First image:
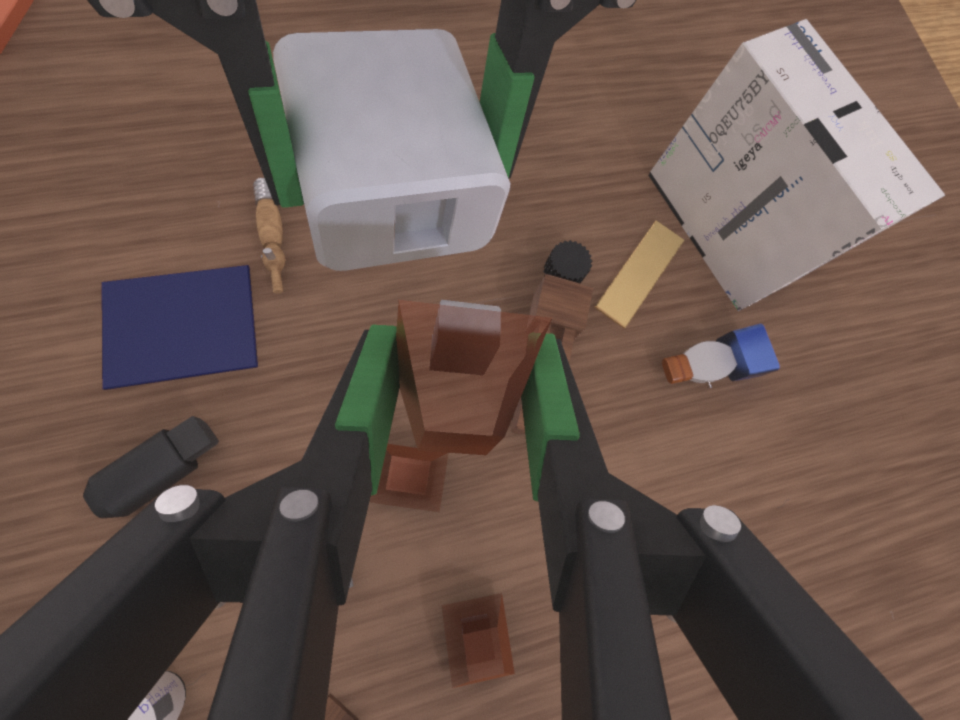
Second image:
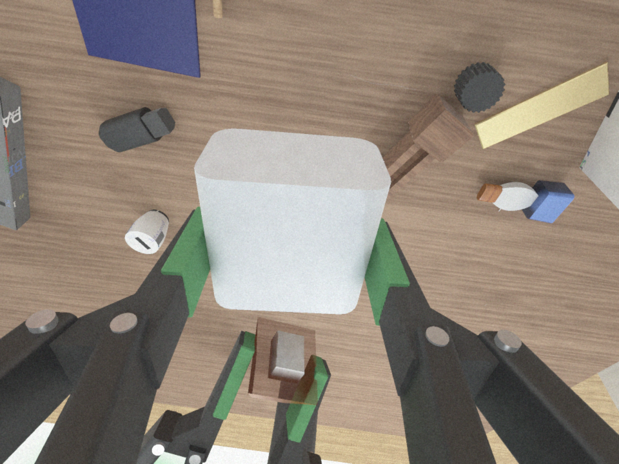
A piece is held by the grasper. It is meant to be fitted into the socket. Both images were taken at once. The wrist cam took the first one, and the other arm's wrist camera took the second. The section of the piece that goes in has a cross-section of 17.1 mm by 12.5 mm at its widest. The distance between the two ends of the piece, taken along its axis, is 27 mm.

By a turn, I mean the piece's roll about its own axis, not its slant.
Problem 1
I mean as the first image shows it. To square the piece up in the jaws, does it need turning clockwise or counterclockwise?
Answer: counterclockwise

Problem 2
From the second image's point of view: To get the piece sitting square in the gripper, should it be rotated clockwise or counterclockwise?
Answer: clockwise

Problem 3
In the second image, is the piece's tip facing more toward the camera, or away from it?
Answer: toward
